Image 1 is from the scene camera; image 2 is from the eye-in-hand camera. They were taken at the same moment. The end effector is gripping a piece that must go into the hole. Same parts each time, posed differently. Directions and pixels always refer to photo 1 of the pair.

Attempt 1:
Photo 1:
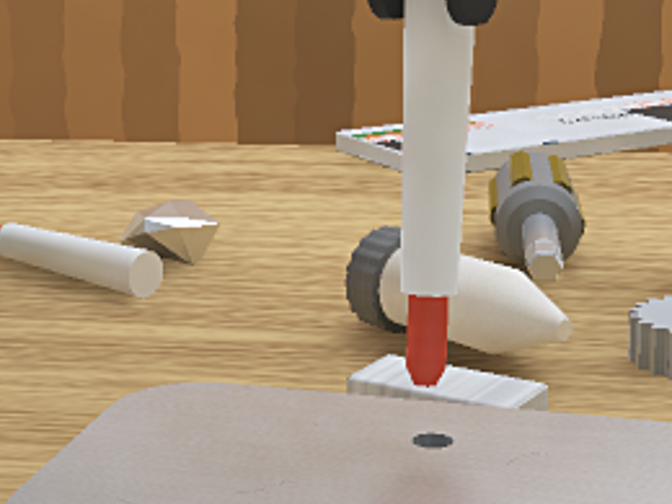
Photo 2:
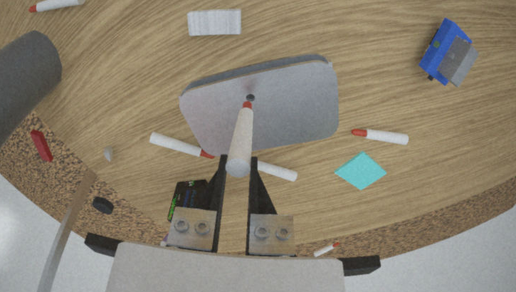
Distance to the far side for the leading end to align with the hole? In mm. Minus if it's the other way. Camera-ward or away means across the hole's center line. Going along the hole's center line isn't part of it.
-1.6

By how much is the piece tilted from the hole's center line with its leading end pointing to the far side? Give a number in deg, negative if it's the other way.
-7.1

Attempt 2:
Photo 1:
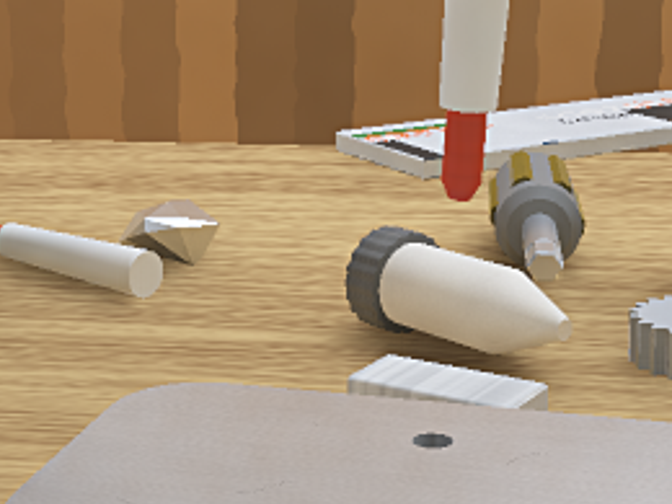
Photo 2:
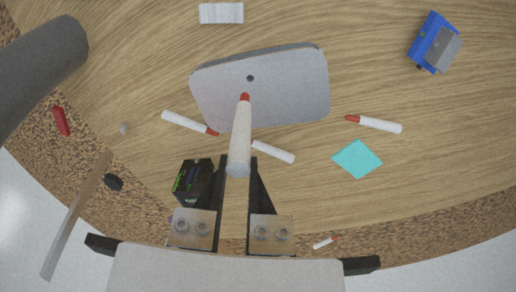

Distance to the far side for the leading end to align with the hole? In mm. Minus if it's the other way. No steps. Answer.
-6.3

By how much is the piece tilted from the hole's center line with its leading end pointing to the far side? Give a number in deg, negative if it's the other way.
+2.4
